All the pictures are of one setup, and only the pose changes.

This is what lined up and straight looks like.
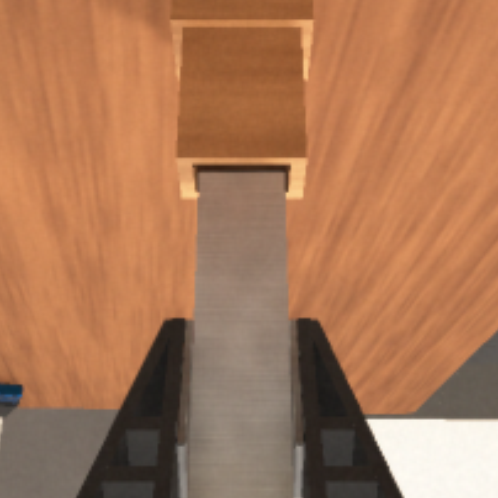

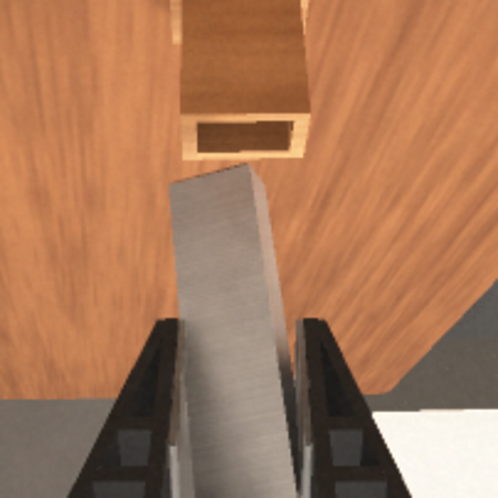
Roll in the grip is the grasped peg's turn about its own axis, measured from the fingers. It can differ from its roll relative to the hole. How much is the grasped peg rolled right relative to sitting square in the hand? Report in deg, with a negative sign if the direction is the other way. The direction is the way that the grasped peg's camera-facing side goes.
-17
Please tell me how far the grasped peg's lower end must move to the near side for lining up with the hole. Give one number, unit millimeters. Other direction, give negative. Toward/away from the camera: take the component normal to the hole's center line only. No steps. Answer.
+3.6
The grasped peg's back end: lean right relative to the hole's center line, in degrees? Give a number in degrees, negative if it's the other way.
+5
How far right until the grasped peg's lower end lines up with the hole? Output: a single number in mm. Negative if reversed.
+4.8
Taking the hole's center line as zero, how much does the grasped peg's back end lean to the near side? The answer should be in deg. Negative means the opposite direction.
0
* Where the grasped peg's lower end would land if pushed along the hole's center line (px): (215,148)

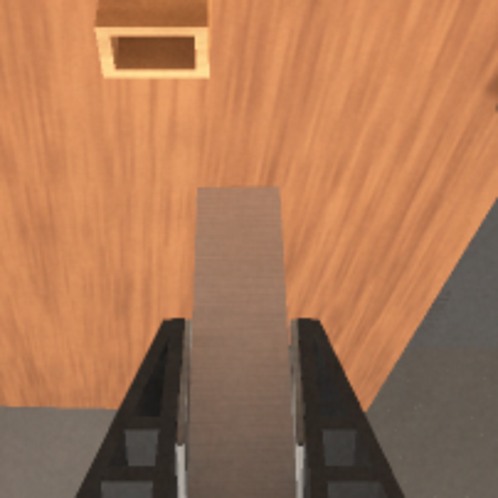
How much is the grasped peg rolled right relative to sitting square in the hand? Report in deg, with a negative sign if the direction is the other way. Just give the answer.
0
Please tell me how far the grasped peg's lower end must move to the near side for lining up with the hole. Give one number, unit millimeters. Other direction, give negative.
+1.4
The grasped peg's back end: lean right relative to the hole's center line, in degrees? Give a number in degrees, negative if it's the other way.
0
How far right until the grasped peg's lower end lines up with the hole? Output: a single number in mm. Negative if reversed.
-16.2
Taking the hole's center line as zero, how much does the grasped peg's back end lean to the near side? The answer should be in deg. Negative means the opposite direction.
+10
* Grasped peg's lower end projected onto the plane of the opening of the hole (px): (238,60)

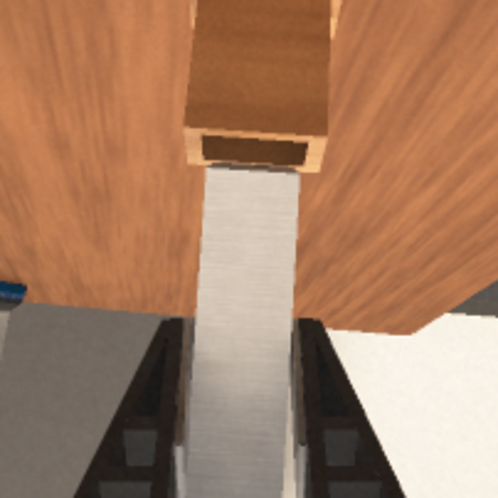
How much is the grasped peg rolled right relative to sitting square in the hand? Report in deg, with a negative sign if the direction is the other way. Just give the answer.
-2
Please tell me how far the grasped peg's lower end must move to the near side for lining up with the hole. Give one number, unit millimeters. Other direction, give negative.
+2.2
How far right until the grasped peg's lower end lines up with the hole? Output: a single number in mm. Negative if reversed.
-0.1
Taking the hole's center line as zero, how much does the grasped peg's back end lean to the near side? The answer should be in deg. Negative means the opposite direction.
-21
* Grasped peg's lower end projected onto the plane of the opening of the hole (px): (254,156)
